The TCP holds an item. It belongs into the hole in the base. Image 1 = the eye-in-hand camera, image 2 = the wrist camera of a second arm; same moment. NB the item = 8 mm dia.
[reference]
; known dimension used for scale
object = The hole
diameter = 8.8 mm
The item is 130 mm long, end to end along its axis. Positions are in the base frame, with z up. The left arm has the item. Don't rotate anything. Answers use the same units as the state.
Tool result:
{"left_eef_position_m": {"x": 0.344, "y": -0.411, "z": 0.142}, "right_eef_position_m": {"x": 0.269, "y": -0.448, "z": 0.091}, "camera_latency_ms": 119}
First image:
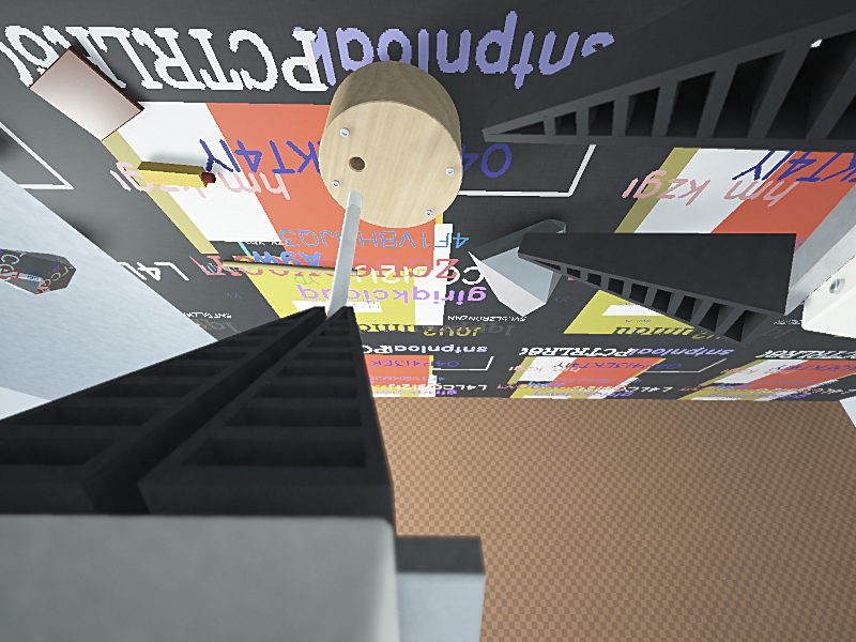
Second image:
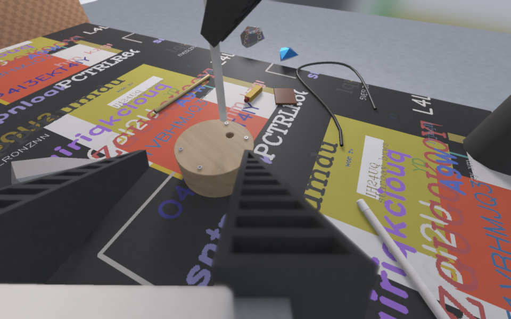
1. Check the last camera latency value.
119 ms
